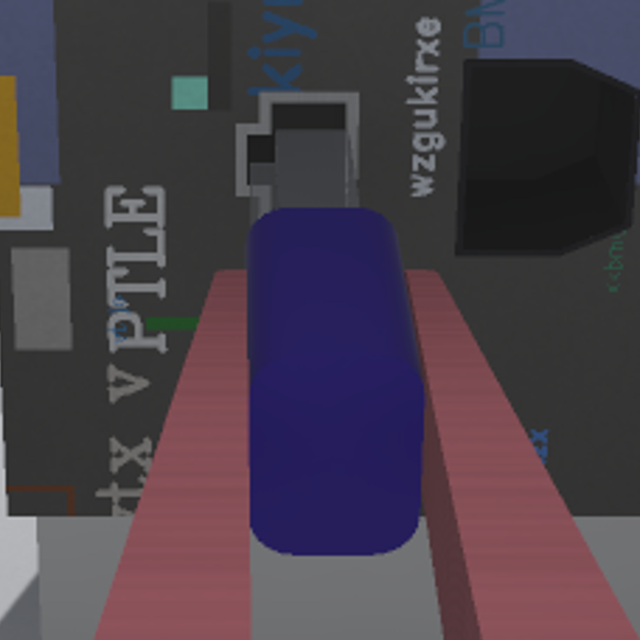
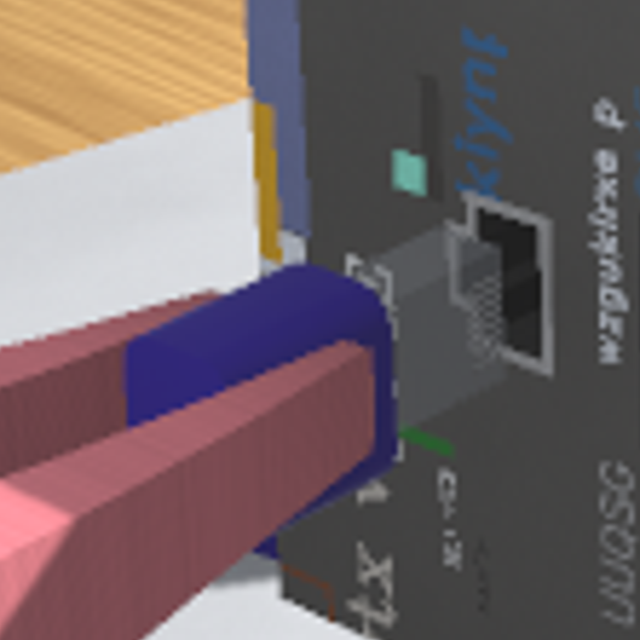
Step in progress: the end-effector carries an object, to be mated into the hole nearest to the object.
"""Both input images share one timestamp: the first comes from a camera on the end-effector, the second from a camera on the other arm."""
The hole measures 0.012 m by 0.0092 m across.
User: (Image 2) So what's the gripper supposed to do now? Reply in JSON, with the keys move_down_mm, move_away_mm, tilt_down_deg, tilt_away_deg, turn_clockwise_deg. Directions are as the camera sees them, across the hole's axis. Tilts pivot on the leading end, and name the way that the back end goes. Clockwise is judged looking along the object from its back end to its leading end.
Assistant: {"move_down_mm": 0.0, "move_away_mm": 0.0, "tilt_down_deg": 0, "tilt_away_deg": 0, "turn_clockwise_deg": 0}
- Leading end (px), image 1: (310, 186)
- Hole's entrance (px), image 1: (308, 159)
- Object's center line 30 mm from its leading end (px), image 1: (333, 433)
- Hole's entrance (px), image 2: (509, 283)
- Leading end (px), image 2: (474, 301)
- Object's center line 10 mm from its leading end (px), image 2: (388, 344)
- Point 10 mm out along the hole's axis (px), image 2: (425, 325)
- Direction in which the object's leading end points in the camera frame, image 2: [0.67, -0.31, 0.67]
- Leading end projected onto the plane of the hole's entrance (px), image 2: (509, 283)
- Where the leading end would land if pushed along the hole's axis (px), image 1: (308, 160)
